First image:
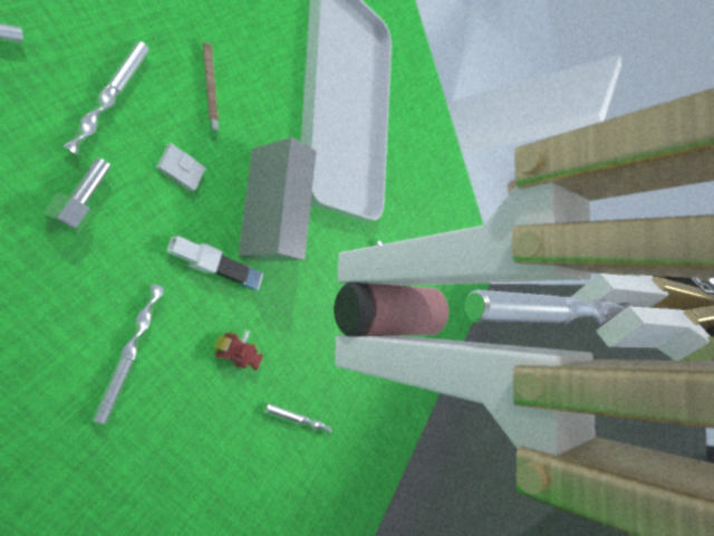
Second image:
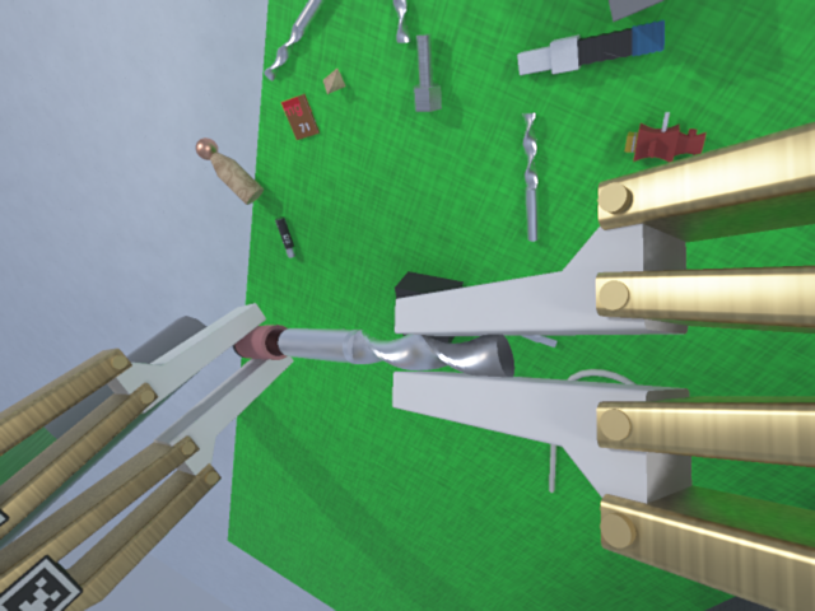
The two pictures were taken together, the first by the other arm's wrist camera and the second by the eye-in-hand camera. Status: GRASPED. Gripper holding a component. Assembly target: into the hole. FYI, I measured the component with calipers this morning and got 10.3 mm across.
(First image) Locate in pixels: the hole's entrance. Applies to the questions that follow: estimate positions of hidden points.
(430, 311)
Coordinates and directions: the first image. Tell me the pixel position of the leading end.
(474, 305)
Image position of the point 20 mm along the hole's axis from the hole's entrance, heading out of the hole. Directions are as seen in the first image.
(473, 312)
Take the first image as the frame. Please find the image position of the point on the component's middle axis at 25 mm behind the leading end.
(523, 308)
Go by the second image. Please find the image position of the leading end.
(290, 342)
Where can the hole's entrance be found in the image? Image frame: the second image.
(278, 342)
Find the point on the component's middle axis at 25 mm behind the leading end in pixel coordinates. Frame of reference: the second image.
(324, 344)
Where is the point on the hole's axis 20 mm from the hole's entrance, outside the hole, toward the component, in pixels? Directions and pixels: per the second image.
(302, 342)
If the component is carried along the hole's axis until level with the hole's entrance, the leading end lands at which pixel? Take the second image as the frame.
(269, 342)
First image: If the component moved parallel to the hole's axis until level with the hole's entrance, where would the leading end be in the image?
(437, 304)
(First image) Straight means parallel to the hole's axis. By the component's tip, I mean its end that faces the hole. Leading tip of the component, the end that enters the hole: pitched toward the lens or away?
Away
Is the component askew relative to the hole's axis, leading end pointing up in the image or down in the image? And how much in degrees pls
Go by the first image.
0 degrees
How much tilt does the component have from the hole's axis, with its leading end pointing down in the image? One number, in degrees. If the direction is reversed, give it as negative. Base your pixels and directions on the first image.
0
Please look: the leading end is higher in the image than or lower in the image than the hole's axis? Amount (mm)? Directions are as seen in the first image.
2.2 mm higher
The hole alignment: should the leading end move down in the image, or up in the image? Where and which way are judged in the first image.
Down
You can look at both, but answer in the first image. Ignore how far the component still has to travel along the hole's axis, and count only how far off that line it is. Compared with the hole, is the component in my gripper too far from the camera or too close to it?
It's too close to the camera.
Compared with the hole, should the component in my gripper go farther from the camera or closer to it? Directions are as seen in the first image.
It should go farther from the camera.
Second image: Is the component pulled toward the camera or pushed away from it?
pulled
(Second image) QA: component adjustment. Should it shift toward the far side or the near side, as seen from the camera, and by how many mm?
Far side, 3.5 mm
